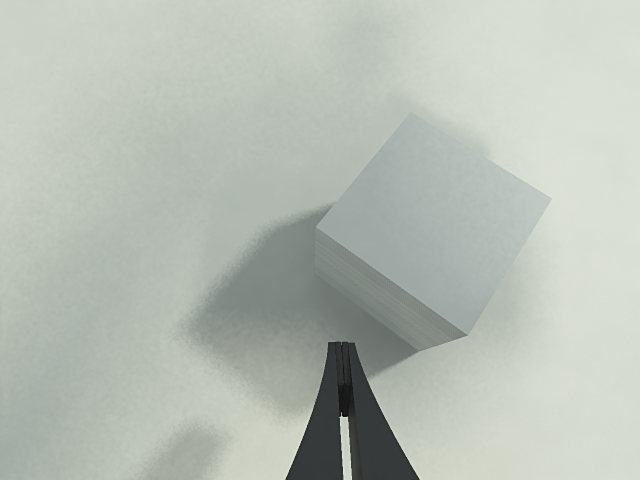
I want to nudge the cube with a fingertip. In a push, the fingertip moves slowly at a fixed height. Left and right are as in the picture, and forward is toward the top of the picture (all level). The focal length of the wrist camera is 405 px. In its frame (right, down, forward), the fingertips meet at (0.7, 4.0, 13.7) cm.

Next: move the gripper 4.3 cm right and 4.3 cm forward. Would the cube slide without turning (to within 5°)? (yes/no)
no

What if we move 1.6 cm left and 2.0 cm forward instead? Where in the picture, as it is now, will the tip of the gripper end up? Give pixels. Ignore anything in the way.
(294, 297)

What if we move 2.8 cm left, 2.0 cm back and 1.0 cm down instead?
(257, 420)

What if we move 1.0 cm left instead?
(309, 357)

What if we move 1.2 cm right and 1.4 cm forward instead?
(372, 316)

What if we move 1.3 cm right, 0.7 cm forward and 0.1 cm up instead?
(378, 334)

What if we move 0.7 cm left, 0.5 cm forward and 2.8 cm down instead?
(317, 348)
